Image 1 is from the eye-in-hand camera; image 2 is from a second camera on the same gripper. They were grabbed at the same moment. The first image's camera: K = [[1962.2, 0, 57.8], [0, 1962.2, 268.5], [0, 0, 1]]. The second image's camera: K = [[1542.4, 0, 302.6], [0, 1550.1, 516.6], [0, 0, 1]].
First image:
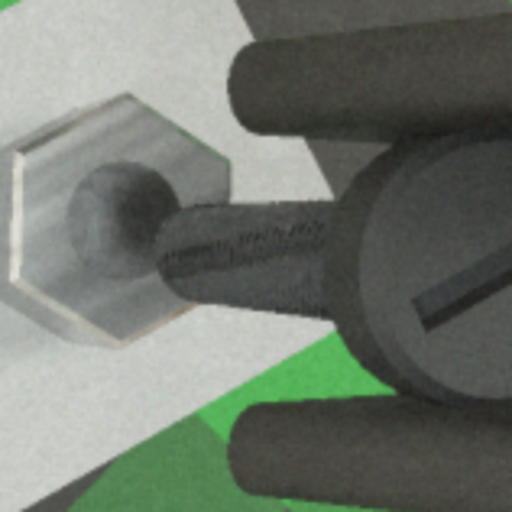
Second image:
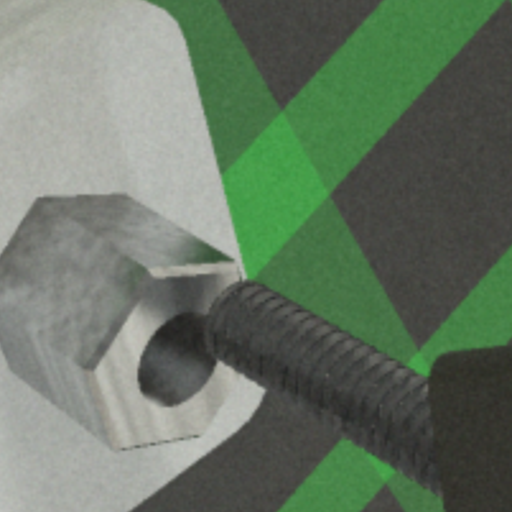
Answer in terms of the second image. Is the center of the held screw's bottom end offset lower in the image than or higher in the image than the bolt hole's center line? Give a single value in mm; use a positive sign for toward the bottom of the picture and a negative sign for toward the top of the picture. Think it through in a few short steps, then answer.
Tip at (234, 318), bolt hole at (179, 360)
Gap along the axis ≈ 2.1 mm
Pushed straight in, it lands at (211, 303)
Its miss has a component of 64.2 px toward the top of the picture
Scale that way ≈ 17.61 px/mm
Offset = 64.2 / 17.61 = 3.6 mm
Final answer: -3.6
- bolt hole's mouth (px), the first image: (124, 220)
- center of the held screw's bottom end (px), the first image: (200, 253)
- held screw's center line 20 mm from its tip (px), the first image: (356, 261)
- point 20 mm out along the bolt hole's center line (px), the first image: (251, 208)
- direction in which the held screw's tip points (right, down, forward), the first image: [-0.23, -0.02, 0.97]
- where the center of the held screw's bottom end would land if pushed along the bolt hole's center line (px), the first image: (188, 253)

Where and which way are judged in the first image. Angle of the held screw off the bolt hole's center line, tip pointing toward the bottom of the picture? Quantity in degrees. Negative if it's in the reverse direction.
-1

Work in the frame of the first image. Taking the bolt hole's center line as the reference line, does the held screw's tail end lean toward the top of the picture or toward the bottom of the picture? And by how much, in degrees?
1 deg down

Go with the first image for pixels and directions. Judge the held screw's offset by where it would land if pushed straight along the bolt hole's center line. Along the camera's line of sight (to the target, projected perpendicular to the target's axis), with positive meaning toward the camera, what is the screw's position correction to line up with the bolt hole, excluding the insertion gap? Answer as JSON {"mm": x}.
{"mm": 3.2}

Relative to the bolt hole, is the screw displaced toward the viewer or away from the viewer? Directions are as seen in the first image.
Away from the viewer
